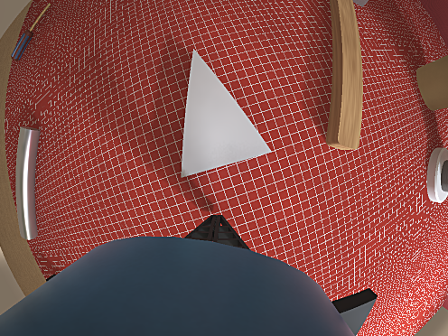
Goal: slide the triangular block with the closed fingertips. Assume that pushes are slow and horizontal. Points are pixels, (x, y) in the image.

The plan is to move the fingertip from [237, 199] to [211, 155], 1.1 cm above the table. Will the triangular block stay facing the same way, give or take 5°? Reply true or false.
false
